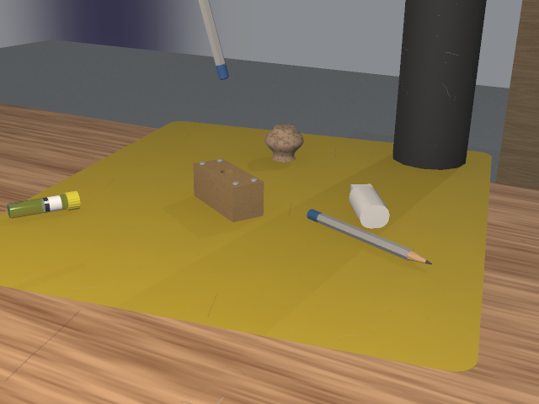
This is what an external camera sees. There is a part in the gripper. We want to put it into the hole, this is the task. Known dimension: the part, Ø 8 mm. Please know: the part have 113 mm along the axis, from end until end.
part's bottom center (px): (224, 78)
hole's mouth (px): (227, 171)
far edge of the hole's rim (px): (227, 169)
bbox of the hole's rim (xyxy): [220, 169, 234, 173]
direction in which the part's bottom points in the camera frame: [0.23, 0.89, 0.39]
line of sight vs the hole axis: 71.4°
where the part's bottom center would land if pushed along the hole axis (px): (224, 170)
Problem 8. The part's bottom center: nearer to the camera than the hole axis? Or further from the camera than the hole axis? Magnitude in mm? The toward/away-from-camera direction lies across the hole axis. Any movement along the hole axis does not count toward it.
Can't tell exactly from this view: somewhere between 6 mm nearer and 5 mm further. I'd look again from closer, or from another side.
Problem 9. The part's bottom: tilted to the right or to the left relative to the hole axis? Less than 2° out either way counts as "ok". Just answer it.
right
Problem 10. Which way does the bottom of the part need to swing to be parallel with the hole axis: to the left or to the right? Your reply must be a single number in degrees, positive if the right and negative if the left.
-14.6
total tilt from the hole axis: 14.6°
